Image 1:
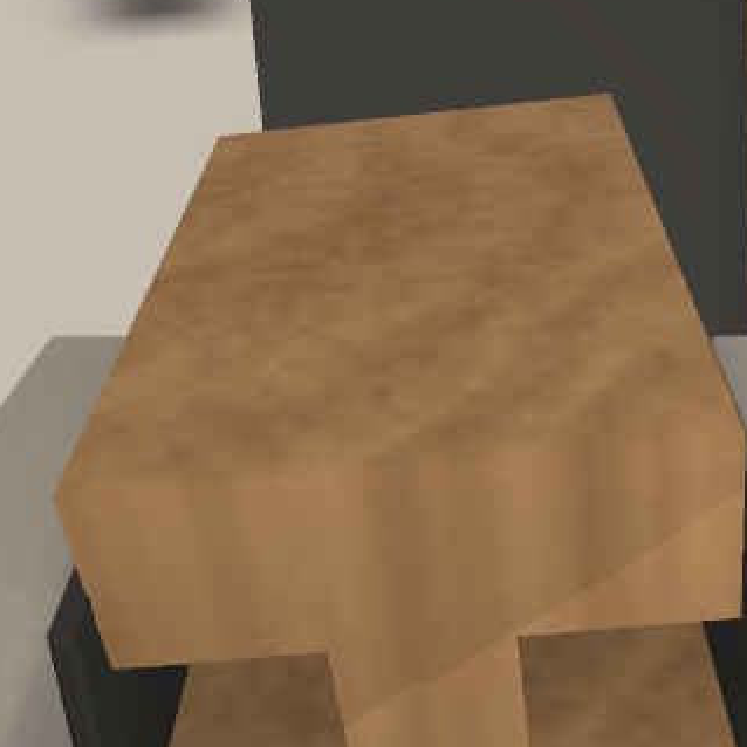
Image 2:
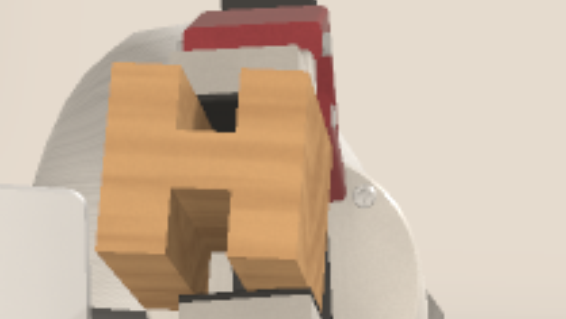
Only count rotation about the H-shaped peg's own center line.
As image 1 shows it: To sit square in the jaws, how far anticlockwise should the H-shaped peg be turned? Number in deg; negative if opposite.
-6
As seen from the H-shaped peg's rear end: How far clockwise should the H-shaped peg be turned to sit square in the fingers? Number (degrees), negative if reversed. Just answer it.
6
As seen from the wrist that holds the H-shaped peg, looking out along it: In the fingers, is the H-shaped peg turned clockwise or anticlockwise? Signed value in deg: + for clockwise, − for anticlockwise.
-6
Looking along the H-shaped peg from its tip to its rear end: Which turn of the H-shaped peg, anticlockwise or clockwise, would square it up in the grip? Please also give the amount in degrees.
anticlockwise, 6 degrees
